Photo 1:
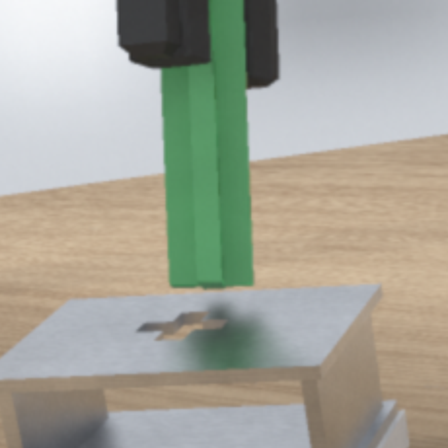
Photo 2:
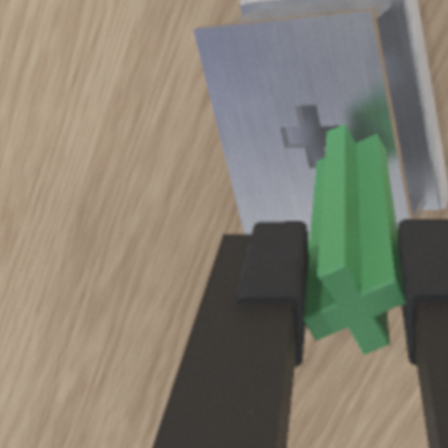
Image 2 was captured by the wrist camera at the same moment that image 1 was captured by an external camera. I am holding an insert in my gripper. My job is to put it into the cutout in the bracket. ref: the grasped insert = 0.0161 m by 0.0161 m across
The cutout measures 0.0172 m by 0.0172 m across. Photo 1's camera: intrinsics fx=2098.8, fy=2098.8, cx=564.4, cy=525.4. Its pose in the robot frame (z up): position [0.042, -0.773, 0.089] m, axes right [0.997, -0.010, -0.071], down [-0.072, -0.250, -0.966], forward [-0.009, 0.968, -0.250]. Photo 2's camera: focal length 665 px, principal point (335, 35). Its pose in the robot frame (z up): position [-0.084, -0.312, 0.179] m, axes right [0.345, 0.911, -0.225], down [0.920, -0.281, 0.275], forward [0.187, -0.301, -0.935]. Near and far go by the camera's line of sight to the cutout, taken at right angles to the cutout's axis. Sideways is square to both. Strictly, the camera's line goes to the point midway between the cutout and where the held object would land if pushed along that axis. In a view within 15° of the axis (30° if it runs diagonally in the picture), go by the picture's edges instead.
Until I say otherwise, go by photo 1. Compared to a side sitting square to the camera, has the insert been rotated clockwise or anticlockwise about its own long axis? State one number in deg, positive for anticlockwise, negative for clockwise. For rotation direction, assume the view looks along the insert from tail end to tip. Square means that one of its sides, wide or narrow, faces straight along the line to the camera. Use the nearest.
-3
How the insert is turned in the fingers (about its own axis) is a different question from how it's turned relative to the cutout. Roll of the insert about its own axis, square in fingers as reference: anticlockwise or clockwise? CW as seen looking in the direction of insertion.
Anticlockwise
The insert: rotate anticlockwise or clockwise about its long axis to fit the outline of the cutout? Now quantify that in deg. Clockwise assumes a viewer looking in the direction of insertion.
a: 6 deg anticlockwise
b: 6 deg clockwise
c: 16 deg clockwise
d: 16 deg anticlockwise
c
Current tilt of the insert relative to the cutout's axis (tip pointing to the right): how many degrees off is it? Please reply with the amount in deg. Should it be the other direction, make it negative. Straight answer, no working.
-7
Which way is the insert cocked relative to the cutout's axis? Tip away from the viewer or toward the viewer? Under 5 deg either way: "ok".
Toward
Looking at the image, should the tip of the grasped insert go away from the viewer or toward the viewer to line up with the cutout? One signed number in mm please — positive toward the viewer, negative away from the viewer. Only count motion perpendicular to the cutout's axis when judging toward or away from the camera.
9.6
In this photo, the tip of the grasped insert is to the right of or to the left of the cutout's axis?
Right
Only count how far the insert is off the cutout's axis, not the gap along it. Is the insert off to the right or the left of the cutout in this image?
The right
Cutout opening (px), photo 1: (182, 325)
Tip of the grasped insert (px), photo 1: (212, 286)
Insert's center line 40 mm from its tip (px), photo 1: (203, 79)
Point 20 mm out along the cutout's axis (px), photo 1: (164, 223)
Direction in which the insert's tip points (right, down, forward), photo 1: [0.03, 1.00, 0.04]
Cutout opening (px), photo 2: (312, 137)
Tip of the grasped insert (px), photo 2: (351, 155)
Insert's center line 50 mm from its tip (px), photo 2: (353, 281)
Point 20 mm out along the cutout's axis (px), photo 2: (277, 175)
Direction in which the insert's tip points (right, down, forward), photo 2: [0.01, -0.24, 0.97]
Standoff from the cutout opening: 4.1 mm
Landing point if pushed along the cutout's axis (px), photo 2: (356, 147)
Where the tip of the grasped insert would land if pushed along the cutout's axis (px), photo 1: (215, 306)
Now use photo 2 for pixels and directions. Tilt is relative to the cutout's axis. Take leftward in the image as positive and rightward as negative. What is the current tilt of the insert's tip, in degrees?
14°
